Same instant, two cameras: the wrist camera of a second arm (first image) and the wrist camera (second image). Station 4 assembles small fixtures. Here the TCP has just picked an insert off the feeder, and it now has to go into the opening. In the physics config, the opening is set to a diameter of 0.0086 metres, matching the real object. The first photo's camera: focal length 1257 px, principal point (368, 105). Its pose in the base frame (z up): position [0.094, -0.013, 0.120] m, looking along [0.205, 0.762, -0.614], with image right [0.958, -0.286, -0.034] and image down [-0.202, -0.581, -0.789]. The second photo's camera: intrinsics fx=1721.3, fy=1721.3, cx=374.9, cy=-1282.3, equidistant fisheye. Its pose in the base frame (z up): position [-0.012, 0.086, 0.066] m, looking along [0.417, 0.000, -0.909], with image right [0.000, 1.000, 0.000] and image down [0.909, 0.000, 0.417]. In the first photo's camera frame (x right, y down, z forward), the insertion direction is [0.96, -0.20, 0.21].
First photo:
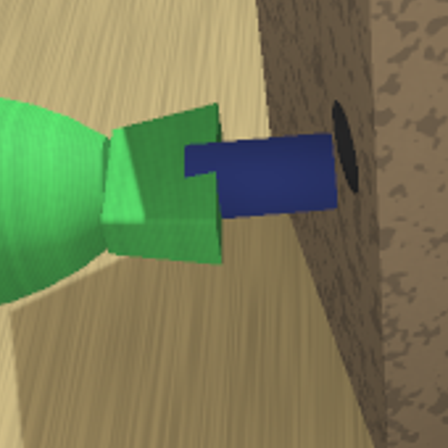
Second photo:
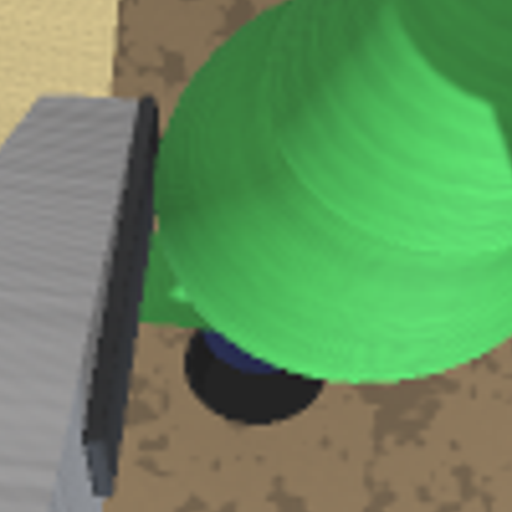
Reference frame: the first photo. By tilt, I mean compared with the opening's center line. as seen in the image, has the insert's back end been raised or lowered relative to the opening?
it's been raised.
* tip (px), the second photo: (258, 324)
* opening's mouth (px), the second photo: (256, 363)

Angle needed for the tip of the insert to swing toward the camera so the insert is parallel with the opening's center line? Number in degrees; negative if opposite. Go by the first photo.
-9

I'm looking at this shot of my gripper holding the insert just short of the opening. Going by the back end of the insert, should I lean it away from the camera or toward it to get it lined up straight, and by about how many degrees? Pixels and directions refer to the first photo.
Toward the camera, 9°

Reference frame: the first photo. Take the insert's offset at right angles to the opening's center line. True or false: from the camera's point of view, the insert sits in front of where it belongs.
False

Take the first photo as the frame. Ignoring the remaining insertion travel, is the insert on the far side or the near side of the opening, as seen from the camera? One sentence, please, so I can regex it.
It is on the far side.
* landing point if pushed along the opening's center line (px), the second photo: (259, 327)
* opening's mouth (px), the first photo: (345, 147)
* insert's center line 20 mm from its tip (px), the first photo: (130, 188)
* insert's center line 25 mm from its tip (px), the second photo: (328, 242)
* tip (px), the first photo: (334, 170)
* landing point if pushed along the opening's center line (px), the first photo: (346, 168)
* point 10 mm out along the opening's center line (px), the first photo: (244, 168)
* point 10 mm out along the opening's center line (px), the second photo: (246, 337)
